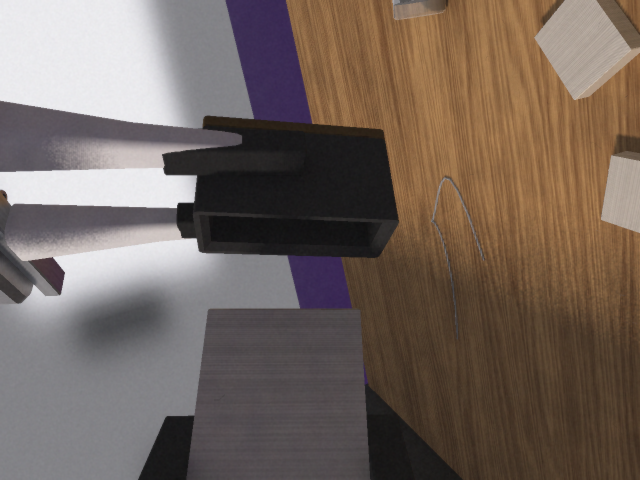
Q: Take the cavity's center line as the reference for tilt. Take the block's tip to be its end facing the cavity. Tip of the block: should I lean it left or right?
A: Left.

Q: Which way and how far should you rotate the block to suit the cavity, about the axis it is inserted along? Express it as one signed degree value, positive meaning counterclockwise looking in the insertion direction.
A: -8°

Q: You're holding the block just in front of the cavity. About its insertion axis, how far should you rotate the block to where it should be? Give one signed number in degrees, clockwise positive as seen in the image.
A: +8°

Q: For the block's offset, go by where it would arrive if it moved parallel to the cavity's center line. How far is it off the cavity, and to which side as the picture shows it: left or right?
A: 3.7 mm to the left

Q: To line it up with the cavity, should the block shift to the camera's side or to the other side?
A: the camera's side

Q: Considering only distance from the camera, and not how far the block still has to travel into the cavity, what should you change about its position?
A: Move it closer to the camera

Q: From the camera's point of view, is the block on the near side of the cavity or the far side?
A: The far side.
